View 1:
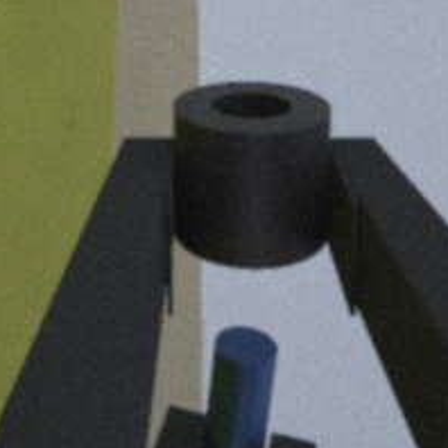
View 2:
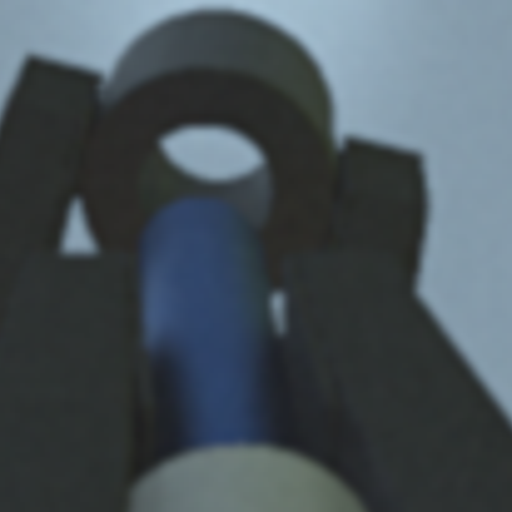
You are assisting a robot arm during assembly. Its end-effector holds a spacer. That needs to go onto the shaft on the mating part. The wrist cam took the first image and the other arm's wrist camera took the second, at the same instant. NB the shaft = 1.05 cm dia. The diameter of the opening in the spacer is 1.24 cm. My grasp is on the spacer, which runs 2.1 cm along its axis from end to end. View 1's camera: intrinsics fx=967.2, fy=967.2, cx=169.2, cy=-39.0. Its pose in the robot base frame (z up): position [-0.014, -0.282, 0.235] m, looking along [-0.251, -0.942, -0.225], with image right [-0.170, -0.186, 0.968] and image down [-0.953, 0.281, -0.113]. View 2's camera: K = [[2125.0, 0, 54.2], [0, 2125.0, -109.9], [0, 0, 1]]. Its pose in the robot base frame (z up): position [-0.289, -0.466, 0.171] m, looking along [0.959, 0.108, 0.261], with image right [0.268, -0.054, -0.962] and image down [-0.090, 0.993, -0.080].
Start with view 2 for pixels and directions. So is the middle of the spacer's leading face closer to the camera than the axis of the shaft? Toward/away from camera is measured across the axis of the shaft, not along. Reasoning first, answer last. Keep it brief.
View 2: leading end at (206, 191), shaft at (200, 257)
View 1: leading end at (250, 232), shaft at (246, 344)
Let g be the gap along the axis, d the offset away from view 2's camera, and s the offset to the right in view 2
s ≈ 1.2 mm
In view 2 it looks 6.0 mm out along the axis: 0.36 g - 0.93 d + 0.01 s = 6.0
In view 1 it looks 16.6 mm out along the axis: 0.84 g - 0.54 d + 0.12 s = 16.6
Solving: g = 20.6 mm, d = 1.5 mm
=> no
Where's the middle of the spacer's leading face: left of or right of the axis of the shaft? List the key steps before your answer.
Leading end at (206, 191), shaft at (200, 257)
Gap along the axis ≈ 20.7 mm
Pushed straight on, it lands at (217, 273)
Its miss has a component of 14.7 px right
Scale that way ≈ 11.9 px/mm
Offset = 14.7 / 11.9 = 1.2 mm
=> right
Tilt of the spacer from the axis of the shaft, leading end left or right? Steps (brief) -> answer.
Leading end at (206, 191)
20 mm back along its center line: (216, 125)
If it were straight, that would be at (197, 126)
The difference has a component of 19.7 px right
At about 9.73 px/mm, that's 19.7 / 9.73 = 2.0 mm
Its tail end leans asin(2.0 / 20) = 6° that way, so its leading end points left
=> left
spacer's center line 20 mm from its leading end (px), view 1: (251, 113)
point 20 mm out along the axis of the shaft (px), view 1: (259, 234)
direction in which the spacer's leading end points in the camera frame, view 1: [0.00, 0.98, 0.18]
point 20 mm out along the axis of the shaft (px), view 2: (191, 179)
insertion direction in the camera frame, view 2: [-0.02, 0.20, -0.98]
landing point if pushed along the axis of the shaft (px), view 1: (236, 347)
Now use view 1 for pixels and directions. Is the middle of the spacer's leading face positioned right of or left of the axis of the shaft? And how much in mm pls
left, 1.6 mm
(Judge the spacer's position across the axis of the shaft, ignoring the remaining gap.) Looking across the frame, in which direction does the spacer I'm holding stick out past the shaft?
To the left.
